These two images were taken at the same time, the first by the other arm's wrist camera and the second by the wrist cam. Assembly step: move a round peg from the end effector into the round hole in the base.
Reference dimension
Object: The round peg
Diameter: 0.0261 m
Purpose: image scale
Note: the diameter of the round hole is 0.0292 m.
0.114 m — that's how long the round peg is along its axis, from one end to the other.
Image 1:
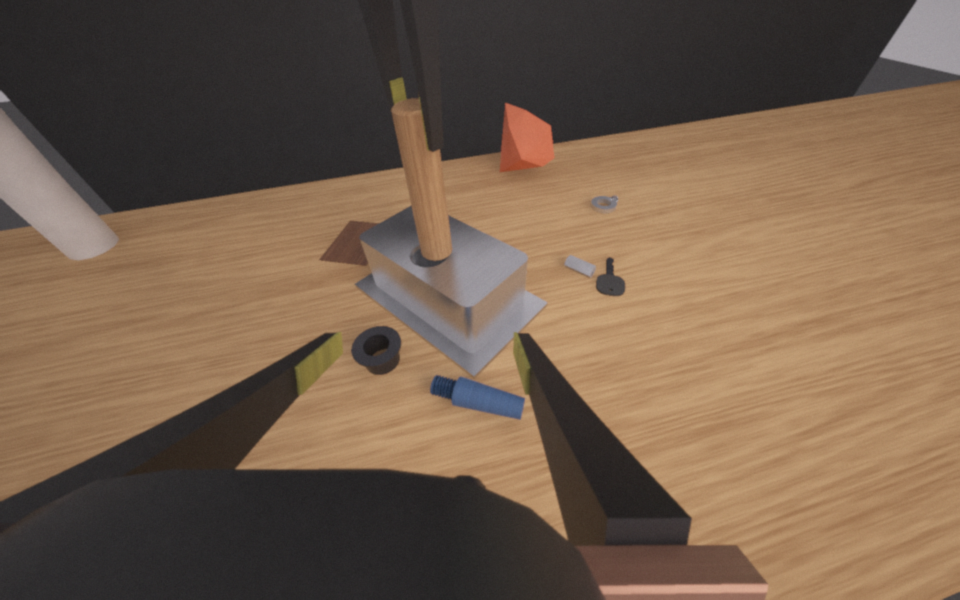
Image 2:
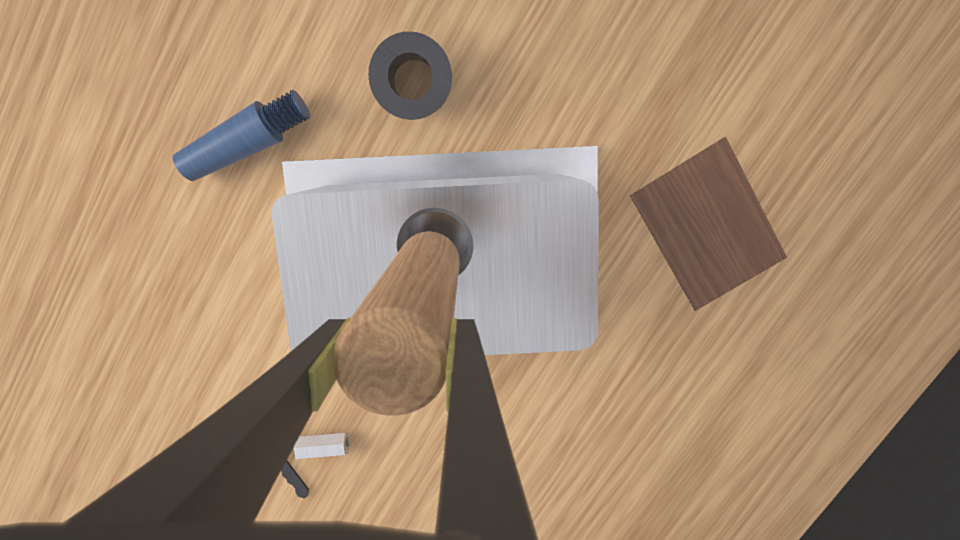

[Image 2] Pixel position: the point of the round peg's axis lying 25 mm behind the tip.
x=424, y=273
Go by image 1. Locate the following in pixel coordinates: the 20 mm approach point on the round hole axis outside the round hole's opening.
x=425, y=234
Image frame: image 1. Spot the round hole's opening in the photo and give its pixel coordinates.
x=429, y=254
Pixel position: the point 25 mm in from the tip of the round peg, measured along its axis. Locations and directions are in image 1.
x=432, y=227
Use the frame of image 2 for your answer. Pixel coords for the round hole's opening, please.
x=435, y=246
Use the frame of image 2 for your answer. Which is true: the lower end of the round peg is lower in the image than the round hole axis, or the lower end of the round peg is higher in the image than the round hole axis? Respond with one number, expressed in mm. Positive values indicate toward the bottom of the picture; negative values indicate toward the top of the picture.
6.4
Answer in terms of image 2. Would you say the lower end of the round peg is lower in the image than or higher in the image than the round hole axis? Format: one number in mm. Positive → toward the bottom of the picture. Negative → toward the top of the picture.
6.4
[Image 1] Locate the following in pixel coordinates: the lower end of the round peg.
x=437, y=251
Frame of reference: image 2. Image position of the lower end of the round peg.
x=429, y=260
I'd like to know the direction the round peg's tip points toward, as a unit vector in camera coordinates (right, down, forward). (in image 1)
[0.04, 0.68, 0.73]
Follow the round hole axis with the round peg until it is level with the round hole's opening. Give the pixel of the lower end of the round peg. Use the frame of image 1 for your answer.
x=437, y=251
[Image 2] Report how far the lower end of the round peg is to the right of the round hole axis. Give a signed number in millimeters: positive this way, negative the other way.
-2.5
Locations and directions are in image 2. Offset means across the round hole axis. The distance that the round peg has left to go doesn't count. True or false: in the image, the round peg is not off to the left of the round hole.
False
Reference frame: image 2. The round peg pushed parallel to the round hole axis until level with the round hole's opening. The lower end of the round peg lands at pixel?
x=429, y=260
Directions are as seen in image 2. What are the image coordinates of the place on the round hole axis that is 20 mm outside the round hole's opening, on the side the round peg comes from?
x=431, y=255
